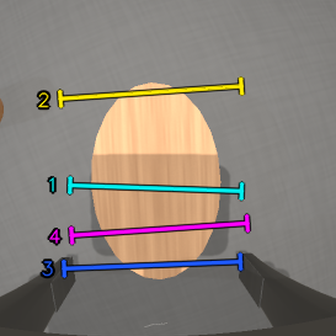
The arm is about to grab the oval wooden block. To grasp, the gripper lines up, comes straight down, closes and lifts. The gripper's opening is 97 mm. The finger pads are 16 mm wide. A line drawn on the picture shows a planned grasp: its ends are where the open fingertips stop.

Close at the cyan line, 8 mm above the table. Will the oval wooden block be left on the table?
No.
